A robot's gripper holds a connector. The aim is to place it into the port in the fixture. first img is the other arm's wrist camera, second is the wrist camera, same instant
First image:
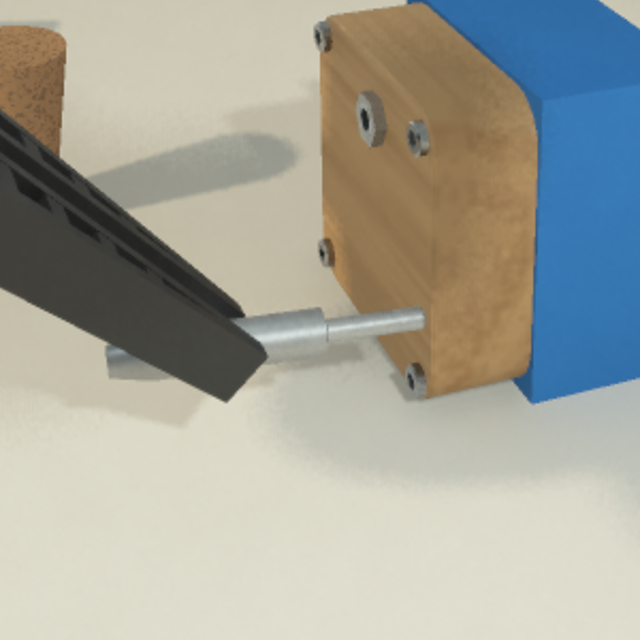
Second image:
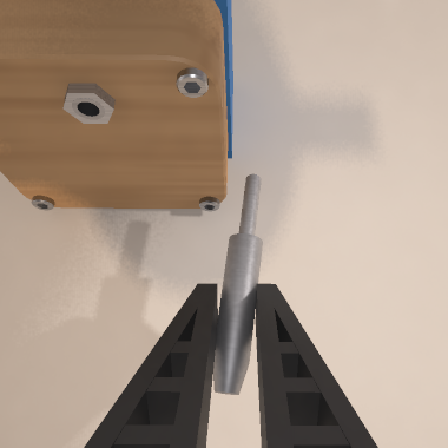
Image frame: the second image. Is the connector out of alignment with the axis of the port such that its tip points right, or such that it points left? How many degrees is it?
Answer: right, 6.4°
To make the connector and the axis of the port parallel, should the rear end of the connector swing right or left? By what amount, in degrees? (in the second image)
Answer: right, 6.4°
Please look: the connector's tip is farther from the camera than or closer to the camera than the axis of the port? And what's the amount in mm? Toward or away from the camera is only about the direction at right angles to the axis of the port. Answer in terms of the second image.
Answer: farther, 15.8 mm
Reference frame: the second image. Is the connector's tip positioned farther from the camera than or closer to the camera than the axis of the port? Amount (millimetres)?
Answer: farther, 15.8 mm
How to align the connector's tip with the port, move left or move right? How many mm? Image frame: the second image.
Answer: left, 38.7 mm
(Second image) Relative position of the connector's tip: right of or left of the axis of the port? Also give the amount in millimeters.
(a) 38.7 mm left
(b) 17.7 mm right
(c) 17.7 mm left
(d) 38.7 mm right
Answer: d
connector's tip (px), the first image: (423, 317)
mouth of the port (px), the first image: (365, 119)
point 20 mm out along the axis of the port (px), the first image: (263, 136)
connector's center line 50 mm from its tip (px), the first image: (133, 358)
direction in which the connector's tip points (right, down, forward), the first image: [0.96, -0.09, 0.26]
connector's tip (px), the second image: (253, 177)
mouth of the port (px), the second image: (88, 109)
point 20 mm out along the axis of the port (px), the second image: (76, 193)
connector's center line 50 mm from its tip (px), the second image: (229, 373)
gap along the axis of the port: 2.5 mm
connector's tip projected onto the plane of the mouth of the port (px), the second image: (253, 168)
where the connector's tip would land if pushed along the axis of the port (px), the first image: (436, 314)
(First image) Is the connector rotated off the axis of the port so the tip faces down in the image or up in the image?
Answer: down
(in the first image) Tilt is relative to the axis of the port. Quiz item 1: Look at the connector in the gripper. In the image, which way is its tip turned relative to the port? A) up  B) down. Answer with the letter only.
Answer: B
